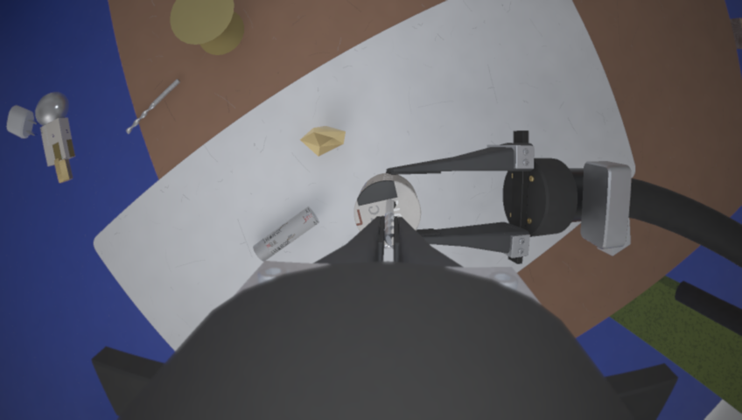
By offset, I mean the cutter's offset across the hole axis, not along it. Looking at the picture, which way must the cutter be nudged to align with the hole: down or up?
Down
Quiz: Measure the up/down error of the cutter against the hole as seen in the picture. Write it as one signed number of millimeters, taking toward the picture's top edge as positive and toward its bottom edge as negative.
+2 mm
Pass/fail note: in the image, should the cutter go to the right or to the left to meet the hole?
To the right
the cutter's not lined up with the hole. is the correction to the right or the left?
to the right
